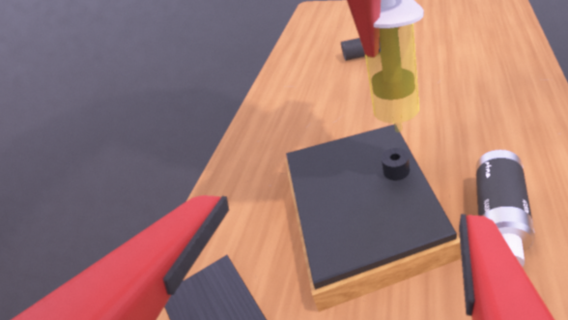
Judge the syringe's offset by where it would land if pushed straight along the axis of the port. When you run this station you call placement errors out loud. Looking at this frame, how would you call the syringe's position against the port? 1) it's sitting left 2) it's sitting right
2
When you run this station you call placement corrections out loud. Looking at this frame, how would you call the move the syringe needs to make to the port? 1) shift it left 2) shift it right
1
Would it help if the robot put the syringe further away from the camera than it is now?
No
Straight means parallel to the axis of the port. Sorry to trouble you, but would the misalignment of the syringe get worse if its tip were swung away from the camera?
No
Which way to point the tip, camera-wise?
Away from the camera.
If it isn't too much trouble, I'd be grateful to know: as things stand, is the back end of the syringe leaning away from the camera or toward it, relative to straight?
Away
